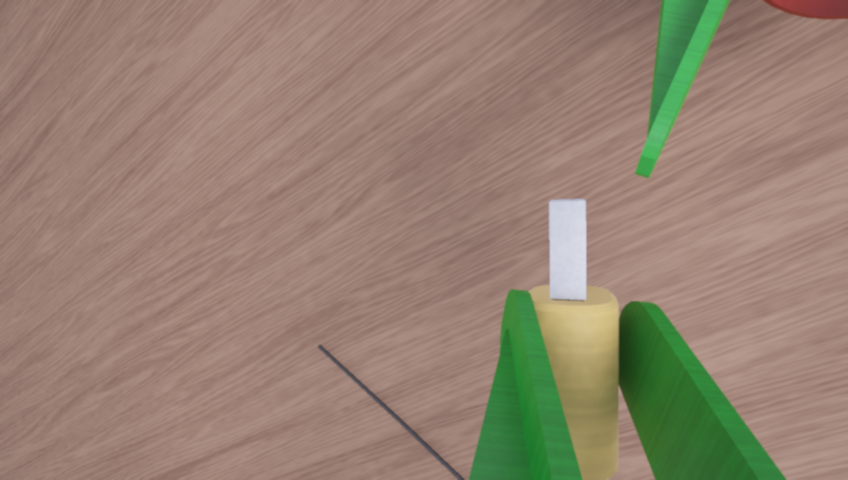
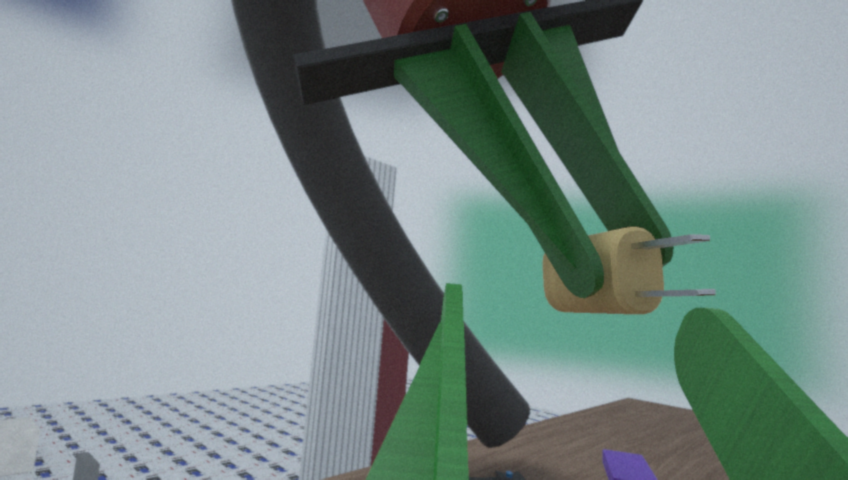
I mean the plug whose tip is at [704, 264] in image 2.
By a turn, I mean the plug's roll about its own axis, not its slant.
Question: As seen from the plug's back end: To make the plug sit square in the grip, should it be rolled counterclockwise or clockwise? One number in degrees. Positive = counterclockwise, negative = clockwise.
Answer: -17
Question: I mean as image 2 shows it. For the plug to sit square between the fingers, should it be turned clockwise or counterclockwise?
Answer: Counterclockwise
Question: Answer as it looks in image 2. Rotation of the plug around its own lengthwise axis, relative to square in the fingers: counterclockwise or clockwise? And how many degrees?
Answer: 17° clockwise
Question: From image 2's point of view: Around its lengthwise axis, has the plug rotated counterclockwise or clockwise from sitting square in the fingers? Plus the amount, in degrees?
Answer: 17° clockwise
